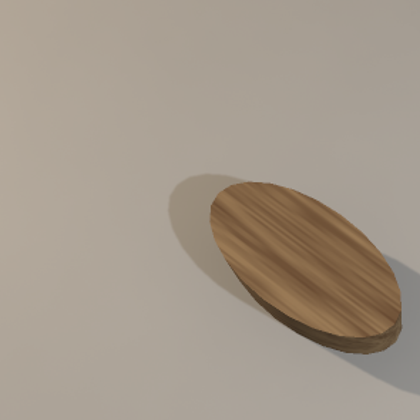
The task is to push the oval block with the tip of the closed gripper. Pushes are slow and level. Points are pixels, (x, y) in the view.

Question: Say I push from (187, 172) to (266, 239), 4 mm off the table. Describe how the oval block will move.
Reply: It slides along with almost no turn.
